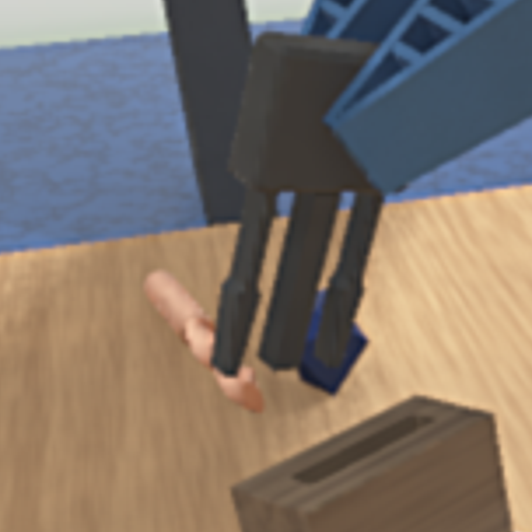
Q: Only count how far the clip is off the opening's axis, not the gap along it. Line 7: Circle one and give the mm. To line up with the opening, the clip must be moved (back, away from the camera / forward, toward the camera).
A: Forward, toward the camera, 14.3 mm
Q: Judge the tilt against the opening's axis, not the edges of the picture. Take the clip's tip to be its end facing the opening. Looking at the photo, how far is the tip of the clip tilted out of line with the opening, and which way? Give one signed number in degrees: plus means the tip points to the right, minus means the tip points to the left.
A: -24°
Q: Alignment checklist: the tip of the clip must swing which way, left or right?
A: right
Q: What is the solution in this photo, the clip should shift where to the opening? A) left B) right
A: B
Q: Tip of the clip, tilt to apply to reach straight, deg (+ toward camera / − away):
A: 9°
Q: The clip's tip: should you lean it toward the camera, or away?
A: toward
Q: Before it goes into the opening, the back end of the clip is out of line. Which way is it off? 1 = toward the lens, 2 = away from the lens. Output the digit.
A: 1
